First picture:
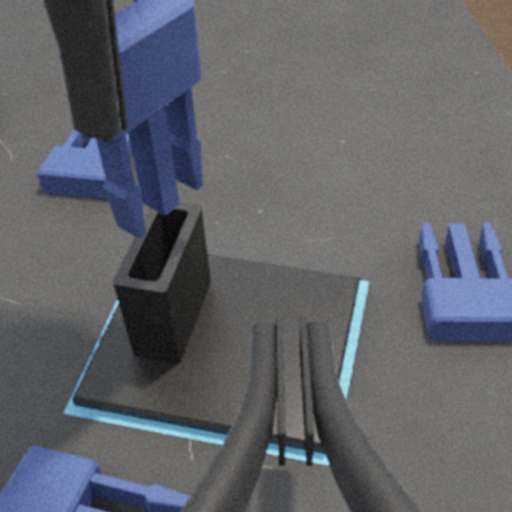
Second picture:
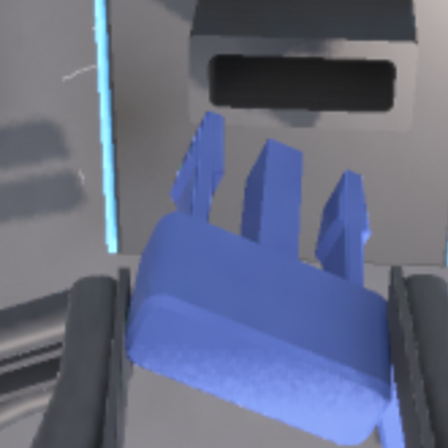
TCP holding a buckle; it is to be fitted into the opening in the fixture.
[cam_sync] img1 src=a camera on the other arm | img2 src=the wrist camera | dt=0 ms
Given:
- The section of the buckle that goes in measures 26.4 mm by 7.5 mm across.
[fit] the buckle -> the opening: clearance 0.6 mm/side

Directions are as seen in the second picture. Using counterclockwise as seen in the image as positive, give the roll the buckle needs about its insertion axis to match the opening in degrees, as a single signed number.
23.7
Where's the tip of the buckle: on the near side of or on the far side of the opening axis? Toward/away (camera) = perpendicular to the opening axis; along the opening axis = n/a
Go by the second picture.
far side
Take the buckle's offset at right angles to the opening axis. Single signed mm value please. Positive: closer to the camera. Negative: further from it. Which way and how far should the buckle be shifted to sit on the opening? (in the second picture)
4.2
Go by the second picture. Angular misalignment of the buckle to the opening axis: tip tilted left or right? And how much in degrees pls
0.0°
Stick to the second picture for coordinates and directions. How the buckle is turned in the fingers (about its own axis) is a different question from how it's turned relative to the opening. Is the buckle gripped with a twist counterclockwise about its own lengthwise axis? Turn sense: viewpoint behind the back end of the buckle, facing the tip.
no
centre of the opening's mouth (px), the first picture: (159, 242)
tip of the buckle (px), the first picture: (161, 205)
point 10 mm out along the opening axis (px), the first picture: (153, 215)
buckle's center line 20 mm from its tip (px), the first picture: (149, 138)
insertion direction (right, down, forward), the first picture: [0.01, 0.63, 0.77]
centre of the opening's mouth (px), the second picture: (301, 83)
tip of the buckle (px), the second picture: (274, 164)
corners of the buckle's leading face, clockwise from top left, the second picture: (207, 109), (363, 176), (338, 217), (185, 152)
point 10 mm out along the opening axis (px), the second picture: (299, 115)
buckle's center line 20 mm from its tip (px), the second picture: (268, 242)
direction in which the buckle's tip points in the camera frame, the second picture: [0.07, -0.56, 0.83]
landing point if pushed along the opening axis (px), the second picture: (279, 108)
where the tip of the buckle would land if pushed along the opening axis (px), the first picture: (170, 253)
